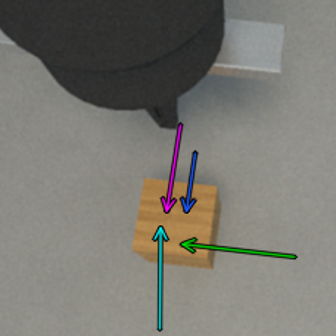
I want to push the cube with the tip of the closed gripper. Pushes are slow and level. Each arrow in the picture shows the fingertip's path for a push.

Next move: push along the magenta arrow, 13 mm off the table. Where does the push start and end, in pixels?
From (180, 124) to (166, 210)

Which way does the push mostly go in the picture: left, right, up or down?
down

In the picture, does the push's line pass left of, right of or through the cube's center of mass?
Left of it

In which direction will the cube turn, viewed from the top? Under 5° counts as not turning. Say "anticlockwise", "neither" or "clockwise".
anticlockwise
